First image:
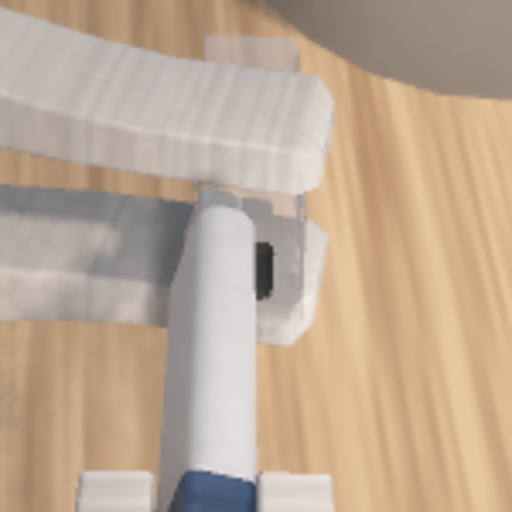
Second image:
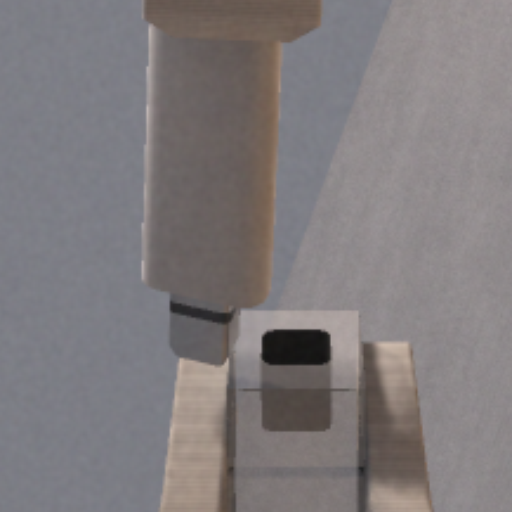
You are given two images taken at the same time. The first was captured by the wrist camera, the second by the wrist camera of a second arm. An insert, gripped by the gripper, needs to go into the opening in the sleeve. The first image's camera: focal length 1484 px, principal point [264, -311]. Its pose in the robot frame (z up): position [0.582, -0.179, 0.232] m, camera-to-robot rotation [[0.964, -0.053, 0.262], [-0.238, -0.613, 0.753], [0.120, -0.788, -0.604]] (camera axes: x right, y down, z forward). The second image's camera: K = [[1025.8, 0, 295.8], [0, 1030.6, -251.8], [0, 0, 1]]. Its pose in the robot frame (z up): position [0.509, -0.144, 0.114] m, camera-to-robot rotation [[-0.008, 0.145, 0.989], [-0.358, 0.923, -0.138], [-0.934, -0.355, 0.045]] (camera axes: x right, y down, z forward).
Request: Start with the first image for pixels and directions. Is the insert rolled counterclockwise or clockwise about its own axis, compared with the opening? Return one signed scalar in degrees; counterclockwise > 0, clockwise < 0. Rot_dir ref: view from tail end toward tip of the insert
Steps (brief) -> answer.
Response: Across its tip, its midline runs from [196, 206] to [229, 214]
Matched to the opening, that would run from [196, 210] to [230, 211]
So it's rolled about 15° clockwise
Answer: -15

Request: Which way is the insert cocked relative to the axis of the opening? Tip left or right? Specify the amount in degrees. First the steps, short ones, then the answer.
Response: Tip at [213, 210]
30 mm back along its center line: [205, 473]
If it were straight, that would be at [202, 459]
The difference has a component of 3.3 px right
At about 13.16 px/mm, that's 3.3 / 13.16 = 0.3 mm
Its tail end leans asin(0.3 / 30) = 1° that way, so its tip points left
Answer: Left, 1 deg

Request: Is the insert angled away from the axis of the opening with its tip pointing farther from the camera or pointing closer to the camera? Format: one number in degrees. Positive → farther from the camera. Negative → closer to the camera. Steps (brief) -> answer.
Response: If it were straight, the insert would be seen about 36° from end-on
It's seen about 39° from end-on
Its tail end leans 39 - 36 = 3° farther from the camera, so its tip points closer to the camera
Answer: -3

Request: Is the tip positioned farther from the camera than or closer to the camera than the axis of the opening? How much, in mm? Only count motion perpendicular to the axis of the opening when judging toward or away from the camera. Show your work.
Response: The first image: tip at [213, 210], opening at [248, 271]
The second image: tip at [203, 349], opening at [296, 346]
Let g be the gap along the axis, d the offset away from the first image's camera, and s the offset to the right in the first image
s ≈ -3.5 mm
In the first image it looks -5.3 mm out along the axis: 0.62 g + 0.78 d + 0.01 s = -5.3
In the second image it looks -0.2 mm out along the axis: 0.8 g + 0.6 s = -0.2
Solving: g = 2.4 mm, d = -8.6 mm
Answer: Closer, 8.6 mm
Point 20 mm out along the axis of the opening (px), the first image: [247, 426]
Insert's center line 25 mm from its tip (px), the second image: [213, 92]
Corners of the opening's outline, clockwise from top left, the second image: [262, 330], [330, 330], [331, 364], [260, 364]
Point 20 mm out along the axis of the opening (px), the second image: [296, 150]
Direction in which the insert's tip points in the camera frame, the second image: [-0.04, 0.99, 0.11]
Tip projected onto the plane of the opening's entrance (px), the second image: [204, 373]
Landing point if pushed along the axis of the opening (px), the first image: [213, 195]
